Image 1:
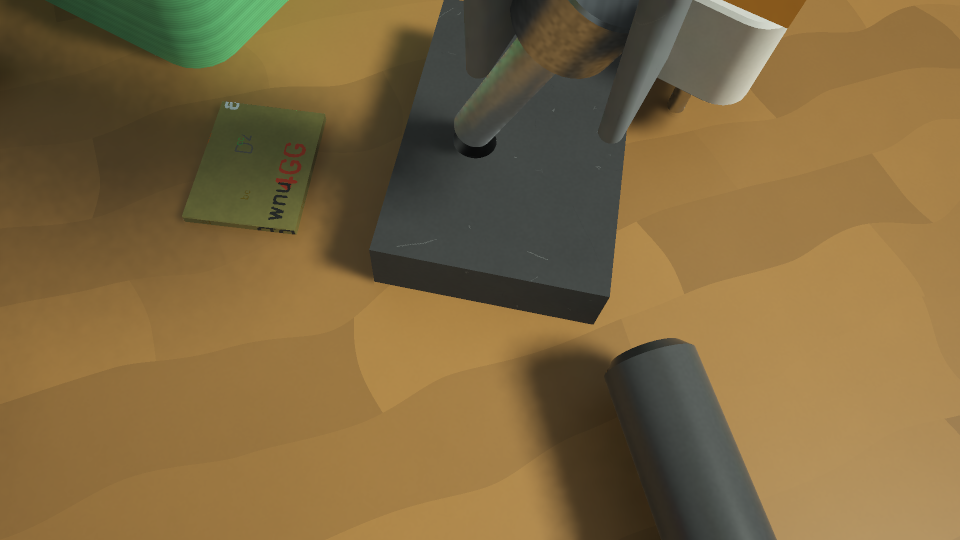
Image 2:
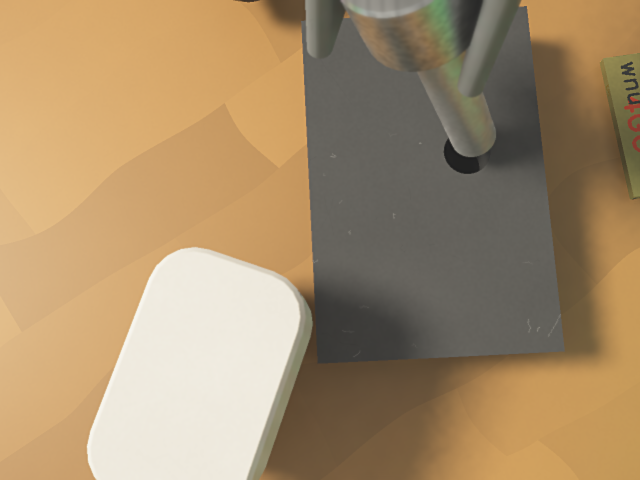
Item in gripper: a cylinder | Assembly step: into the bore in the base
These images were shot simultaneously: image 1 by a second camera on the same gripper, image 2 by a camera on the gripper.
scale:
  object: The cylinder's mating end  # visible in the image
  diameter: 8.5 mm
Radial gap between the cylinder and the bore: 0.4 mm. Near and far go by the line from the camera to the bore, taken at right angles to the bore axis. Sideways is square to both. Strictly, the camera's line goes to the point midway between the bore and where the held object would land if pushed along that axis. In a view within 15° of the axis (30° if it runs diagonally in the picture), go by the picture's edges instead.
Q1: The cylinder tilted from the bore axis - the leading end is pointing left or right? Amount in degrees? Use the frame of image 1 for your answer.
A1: 18.1° left
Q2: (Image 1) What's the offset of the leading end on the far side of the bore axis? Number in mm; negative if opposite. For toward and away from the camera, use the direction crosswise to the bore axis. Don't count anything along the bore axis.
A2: -1
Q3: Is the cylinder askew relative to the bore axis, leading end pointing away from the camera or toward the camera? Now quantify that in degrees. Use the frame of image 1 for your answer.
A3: 12.5° away
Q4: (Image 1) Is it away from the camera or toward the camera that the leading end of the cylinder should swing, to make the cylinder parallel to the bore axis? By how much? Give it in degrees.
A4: 12.5° toward
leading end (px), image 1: (473, 127)
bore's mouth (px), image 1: (474, 140)
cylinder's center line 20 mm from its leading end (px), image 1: (513, 81)
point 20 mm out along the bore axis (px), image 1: (481, 72)
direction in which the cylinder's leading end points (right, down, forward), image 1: [-0.36, 0.20, 0.91]
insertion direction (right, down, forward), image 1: [-0.07, 0.45, 0.89]
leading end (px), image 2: (473, 136)
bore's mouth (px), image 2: (467, 151)
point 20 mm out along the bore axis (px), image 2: (487, 116)
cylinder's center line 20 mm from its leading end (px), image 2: (451, 83)
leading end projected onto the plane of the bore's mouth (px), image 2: (468, 145)
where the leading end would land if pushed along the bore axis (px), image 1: (471, 144)
